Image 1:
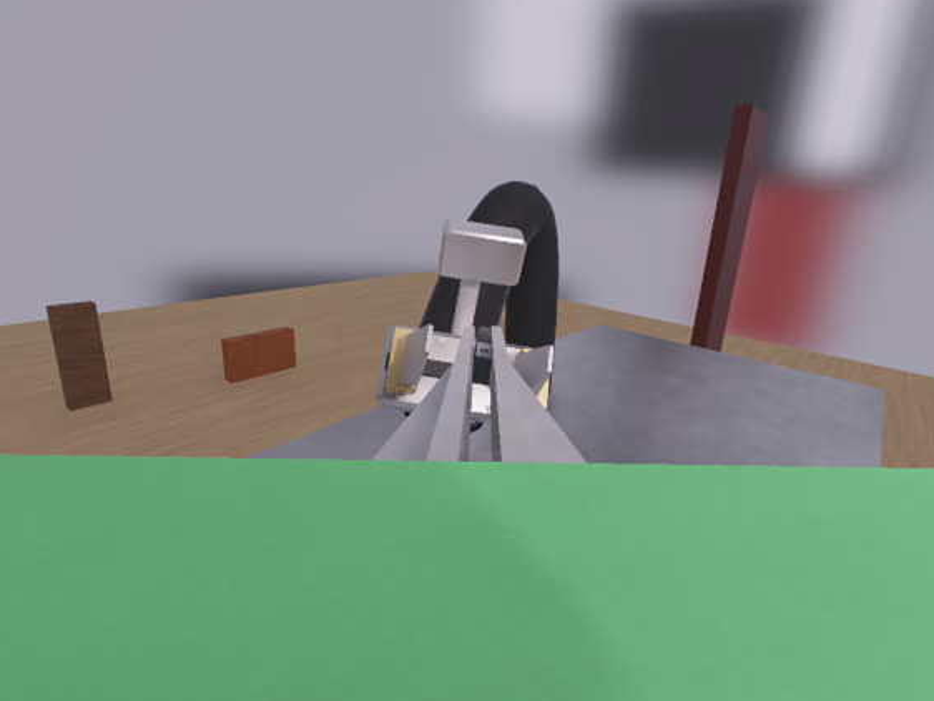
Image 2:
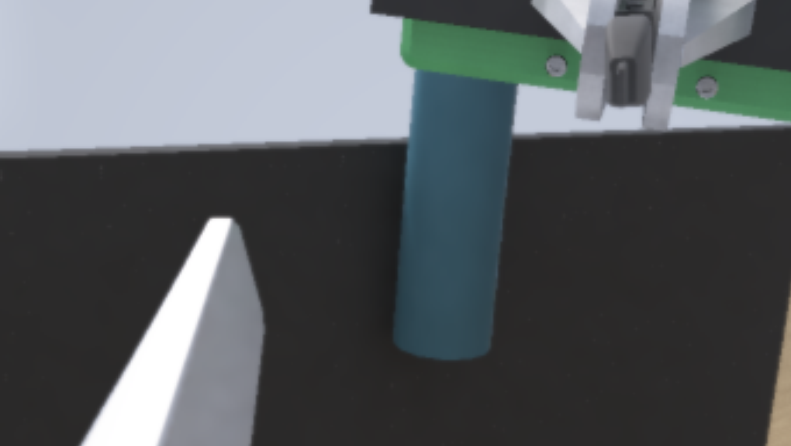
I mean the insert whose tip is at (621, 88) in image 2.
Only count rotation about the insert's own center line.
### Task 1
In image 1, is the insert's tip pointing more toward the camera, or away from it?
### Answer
Away
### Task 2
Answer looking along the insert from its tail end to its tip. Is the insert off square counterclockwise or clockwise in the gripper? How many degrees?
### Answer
10 degrees clockwise
